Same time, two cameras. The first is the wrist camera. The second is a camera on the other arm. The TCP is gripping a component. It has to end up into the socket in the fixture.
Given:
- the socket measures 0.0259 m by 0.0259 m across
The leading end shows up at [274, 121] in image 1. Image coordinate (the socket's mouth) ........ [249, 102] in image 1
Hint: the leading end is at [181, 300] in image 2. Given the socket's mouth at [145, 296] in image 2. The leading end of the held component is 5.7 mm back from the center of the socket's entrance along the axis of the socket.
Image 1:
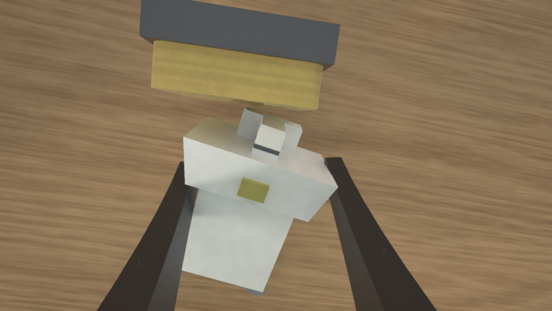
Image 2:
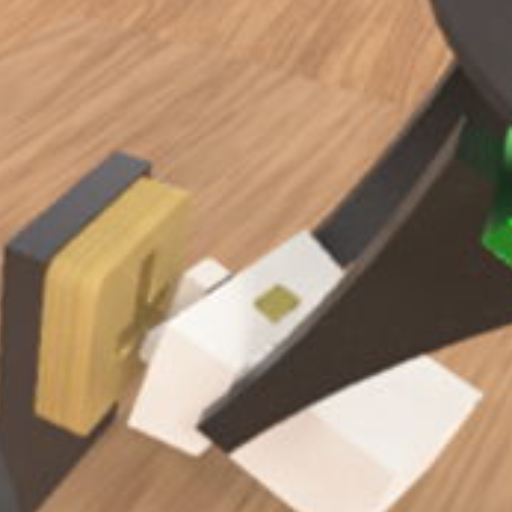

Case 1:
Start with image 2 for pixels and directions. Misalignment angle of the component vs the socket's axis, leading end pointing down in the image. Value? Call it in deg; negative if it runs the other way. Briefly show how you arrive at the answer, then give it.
Leading end at [181, 300]
50 mm back along its center line: [347, 423]
If it were straight, that would be at [378, 375]
The difference has a component of 56.1 px down in the image
At about 4.27 px/mm, that's 56.1 / 4.27 = 13.1 mm
Its tail end leans asin(13.1 / 50) = 15° that way, so its leading end points up in the image
Answer: -15
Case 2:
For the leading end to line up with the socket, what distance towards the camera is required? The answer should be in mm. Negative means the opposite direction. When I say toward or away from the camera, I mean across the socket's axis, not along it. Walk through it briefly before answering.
Image 2: leading end at [181, 300], socket at [145, 296]
Image 1: leading end at [274, 121], socket at [249, 102]
Let g be the gap along the axis, d the offset away from image 2's camera, and s the offset downward in image 2
s ≈ -2.4 mm
In image 2 it looks 8.8 mm out along the axis: 0.95 g + 0.3 d = 8.8
In image 1 it looks 10.5 mm across the axis (right is positive): 0.8 d - 0.6 s = 10.5
Solving: g = 5.7 mm, d = 11.3 mm
Answer: 11.3
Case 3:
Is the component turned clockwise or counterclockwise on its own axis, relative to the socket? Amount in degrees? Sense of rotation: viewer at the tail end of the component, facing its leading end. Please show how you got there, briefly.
Across its leading end, its midline runs from [168, 332] to [195, 266]
Matched to the socket, that would run from [168, 333] to [196, 265]
So it's rolled about 2° counterclockwise
Answer: counterclockwise, 2°
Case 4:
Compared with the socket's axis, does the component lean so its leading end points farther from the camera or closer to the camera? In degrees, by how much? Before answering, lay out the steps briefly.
If it were straight, the component would be seen about 74° from end-on
It's seen about 72° from end-on
Its tail end leans 74 - 72 = 2° closer to the camera, so its leading end points farther from the camera
Answer: farther, 2°
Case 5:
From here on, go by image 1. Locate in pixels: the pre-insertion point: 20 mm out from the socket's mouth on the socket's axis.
[243, 156]
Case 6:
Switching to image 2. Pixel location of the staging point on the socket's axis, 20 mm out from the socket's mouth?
[220, 325]
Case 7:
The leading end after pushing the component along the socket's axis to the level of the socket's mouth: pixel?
[161, 292]
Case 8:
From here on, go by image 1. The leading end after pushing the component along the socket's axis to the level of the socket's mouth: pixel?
[275, 106]
